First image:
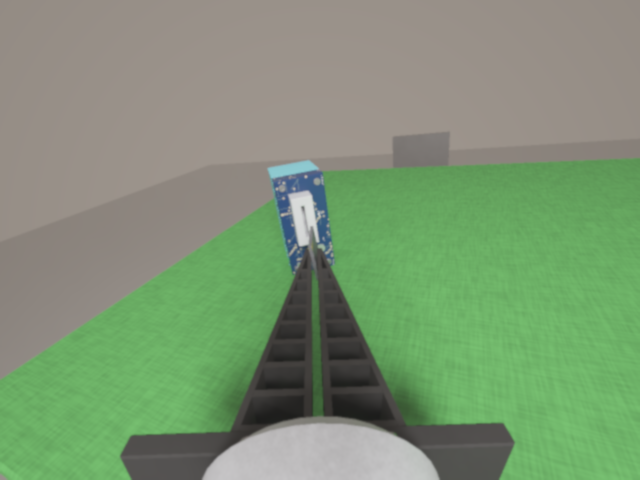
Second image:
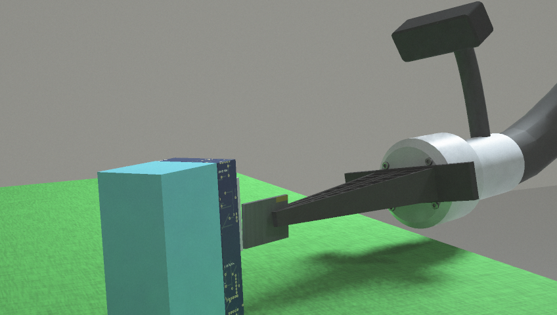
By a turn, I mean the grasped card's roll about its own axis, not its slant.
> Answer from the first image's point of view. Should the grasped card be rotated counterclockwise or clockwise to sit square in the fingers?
clockwise
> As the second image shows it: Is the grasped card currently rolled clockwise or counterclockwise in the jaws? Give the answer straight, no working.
clockwise
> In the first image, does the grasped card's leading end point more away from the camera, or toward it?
away
